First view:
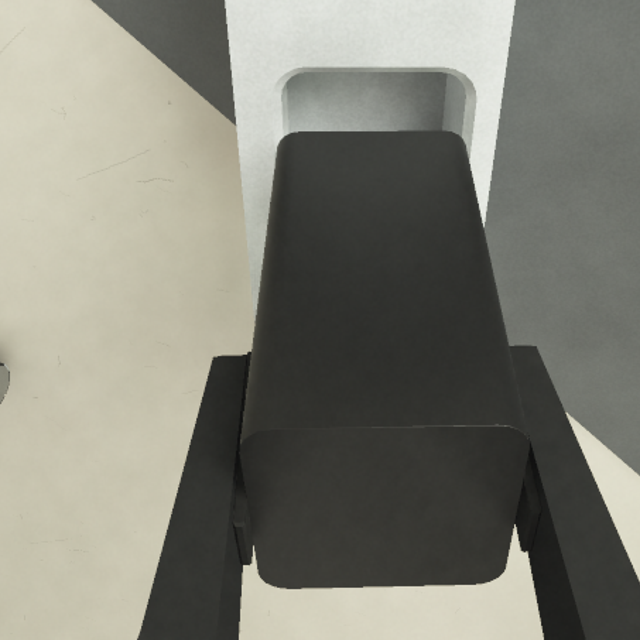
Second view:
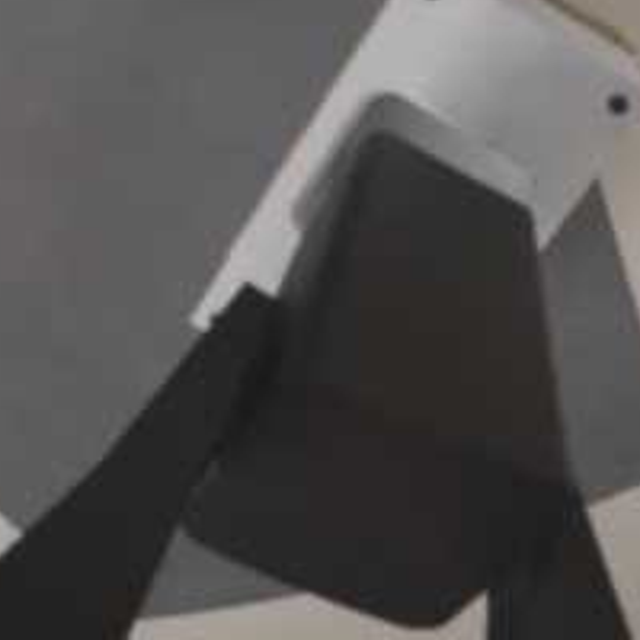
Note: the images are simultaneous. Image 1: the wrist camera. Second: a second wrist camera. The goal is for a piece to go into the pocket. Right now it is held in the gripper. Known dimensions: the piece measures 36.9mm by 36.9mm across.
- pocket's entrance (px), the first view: (373, 159)
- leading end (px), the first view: (371, 211)
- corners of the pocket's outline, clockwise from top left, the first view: (279, 76), (470, 76), (453, 230), (287, 232)
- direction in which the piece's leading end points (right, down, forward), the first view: [-0.03, -0.65, 0.76]
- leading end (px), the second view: (411, 241)
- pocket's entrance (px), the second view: (412, 204)
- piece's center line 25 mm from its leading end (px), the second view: (400, 311)
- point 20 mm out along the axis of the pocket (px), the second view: (401, 247)
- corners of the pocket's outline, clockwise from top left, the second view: (379, 85), (539, 180), (442, 309), (291, 221)
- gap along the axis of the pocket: 18.3 mm
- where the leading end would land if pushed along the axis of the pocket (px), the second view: (420, 202)
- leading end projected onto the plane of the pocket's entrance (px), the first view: (367, 164)

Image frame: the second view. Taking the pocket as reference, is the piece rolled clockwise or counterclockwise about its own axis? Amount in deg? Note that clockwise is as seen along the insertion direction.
1° counterclockwise

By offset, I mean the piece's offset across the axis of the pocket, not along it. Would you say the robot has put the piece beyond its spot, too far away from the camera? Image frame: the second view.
No

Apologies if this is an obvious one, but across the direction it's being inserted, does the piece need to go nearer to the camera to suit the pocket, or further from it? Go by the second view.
further

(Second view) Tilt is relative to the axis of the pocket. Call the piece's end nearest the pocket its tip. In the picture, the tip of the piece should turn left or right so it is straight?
right

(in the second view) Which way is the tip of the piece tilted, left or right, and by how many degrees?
Left, 2 degrees
